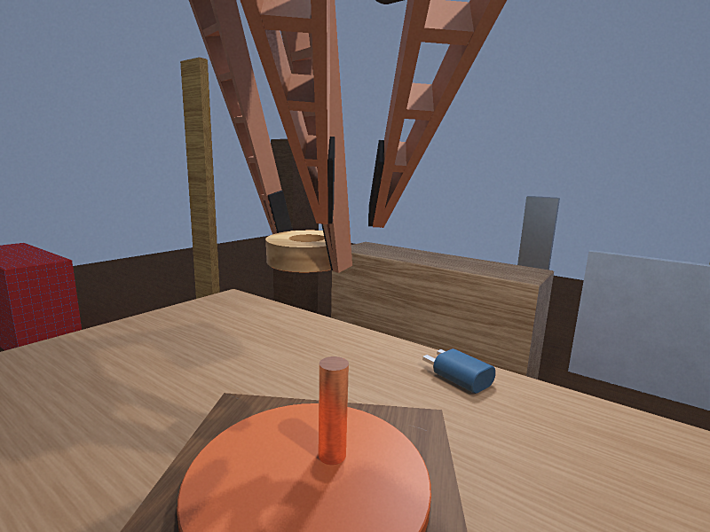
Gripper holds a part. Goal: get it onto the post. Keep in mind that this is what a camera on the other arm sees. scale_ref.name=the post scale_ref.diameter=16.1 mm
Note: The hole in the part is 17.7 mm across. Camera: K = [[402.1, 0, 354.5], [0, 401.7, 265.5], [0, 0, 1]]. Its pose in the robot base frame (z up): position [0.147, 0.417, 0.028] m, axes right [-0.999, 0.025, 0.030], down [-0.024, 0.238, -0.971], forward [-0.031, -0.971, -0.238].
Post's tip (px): [334, 363]
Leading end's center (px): [308, 261]
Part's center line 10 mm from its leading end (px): [307, 240]
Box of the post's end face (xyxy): [319, 356, 348, 370]
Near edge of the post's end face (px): [334, 370]
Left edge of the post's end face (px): [319, 363]
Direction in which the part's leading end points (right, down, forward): [-0.01, 0.96, 0.27]
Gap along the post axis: 60 mm
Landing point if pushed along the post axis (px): [307, 373]

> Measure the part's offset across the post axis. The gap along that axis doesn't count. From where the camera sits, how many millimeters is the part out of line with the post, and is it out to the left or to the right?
14 mm, to the left

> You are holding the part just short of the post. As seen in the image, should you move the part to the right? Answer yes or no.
Yes

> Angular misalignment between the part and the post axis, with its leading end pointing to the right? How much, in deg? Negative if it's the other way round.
+1

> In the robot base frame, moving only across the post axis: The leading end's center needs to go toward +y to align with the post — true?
No

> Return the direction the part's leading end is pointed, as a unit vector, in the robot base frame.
[-0.02, -0.04, -1.00]

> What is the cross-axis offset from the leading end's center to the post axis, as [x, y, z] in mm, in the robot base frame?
[-13.2, -12.0, 0.0]

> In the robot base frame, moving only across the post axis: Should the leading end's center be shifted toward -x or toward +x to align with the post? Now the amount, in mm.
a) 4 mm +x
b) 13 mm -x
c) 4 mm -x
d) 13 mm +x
b

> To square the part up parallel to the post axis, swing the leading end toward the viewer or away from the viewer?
Toward

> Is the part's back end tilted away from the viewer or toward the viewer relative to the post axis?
Toward

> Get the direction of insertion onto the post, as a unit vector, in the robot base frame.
[0.00, 0.00, -1.00]

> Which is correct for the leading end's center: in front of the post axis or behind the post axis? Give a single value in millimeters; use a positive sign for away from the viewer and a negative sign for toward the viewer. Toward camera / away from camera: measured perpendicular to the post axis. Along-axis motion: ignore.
-11

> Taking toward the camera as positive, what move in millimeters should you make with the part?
-11 mm
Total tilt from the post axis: 2°
